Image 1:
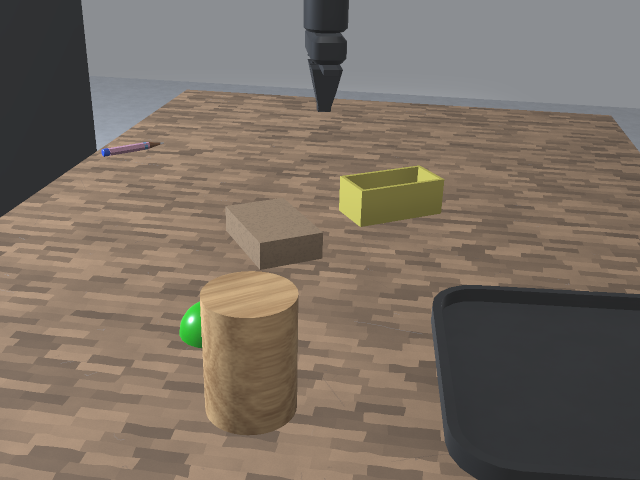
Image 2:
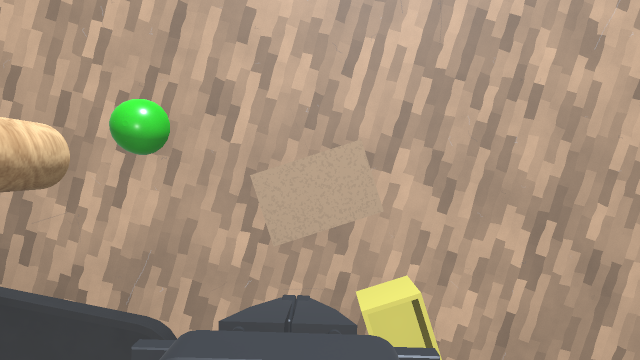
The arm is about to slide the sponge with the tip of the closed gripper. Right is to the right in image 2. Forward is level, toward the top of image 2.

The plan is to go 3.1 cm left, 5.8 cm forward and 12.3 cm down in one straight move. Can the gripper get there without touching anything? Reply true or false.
false
